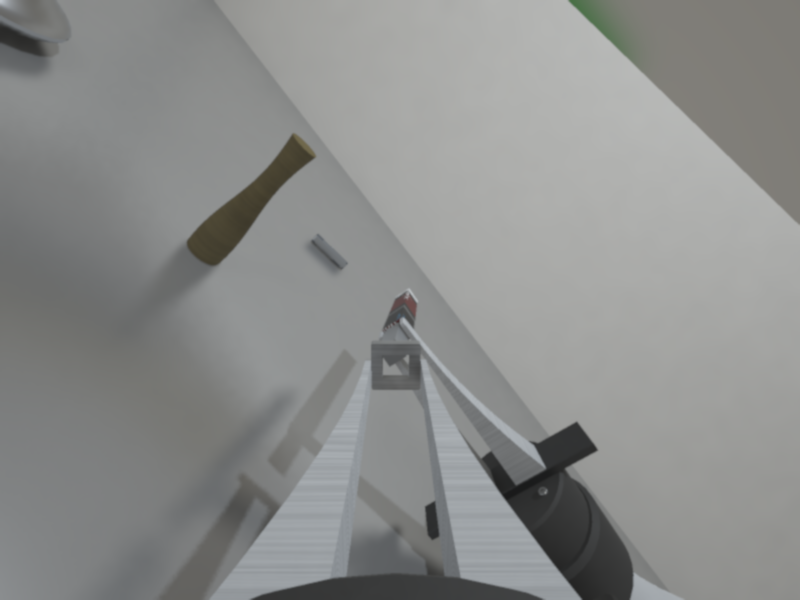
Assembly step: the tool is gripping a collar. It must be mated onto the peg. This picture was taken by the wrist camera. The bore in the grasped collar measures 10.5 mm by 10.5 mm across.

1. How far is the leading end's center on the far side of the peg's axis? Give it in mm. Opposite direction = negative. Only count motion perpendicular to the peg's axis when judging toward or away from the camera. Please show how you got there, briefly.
Leading end at [395, 363], peg at [392, 353]
Gap along the axis ≈ 13.5 mm
Pushed straight on, it lands at [398, 352]
Its miss has a component of 1.7 px towards the camera
Scale that way ≈ 2.16 px/mm
Offset = 1.7 / 2.16 = 0.8 mm
So: -0.8

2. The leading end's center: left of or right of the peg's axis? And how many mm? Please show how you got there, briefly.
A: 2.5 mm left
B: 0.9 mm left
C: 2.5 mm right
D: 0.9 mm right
Leading end at [395, 363], peg at [392, 353]
Gap along the axis ≈ 13.5 mm
Pushed straight on, it lands at [398, 352]
Its miss has a component of 5.6 px right
Scale that way ≈ 2.26 px/mm
Offset = 5.6 / 2.26 = 2.5 mm
So: C

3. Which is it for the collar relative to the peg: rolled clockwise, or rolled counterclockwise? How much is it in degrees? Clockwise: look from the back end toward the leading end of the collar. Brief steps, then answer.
Across its leading end, its midline runs from [371, 363] to [419, 363]
Matched to the peg, that would run from [376, 375] to [415, 350]
So it's rolled about 35° clockwise
So: Clockwise, 35 deg

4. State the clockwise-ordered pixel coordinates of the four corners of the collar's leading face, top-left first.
[371, 340], [420, 340], [419, 385], [372, 385]

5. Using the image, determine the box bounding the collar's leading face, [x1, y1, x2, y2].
[371, 340, 420, 385]

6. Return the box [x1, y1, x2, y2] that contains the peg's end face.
[377, 339, 406, 367]

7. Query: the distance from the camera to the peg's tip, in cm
17.6 cm

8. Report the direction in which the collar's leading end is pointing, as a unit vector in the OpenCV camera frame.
[-0.01, -0.22, 0.97]
